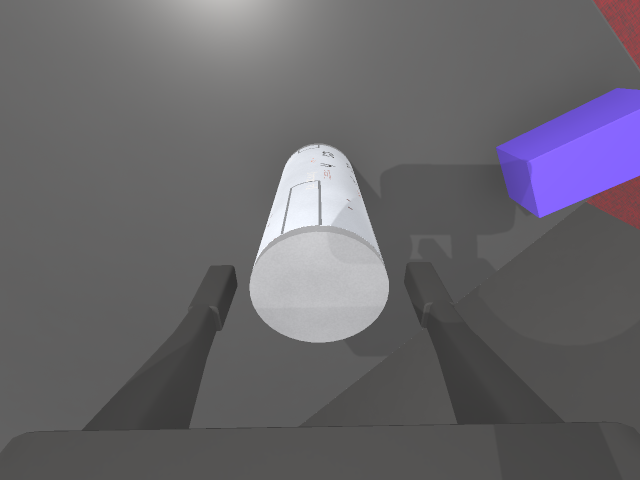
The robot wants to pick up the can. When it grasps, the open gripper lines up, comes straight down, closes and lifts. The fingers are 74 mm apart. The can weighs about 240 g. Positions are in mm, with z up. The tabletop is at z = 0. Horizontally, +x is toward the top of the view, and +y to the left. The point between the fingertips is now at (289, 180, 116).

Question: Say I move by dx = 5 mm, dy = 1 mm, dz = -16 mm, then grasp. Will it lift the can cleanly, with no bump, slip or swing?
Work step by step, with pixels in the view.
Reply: Open fingertips: (241, 247) and (395, 245)
Their height above the table: 99 mm
Way in: clear.
The fingers overlap it by 35 mm from their tips.
Width at the pads: 52 mm
Once gripped, the pads press on it head-on.
Weight: about 240 g
Center of mass: (318, 217), 1 mm horizontally from the middle of where it's gripped
The pads can hold that.
Answer: Yes

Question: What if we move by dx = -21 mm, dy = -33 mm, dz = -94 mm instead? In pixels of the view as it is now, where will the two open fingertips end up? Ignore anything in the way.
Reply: (314, 223) and (415, 221)

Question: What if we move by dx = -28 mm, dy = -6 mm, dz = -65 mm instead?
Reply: (272, 252) and (384, 250)
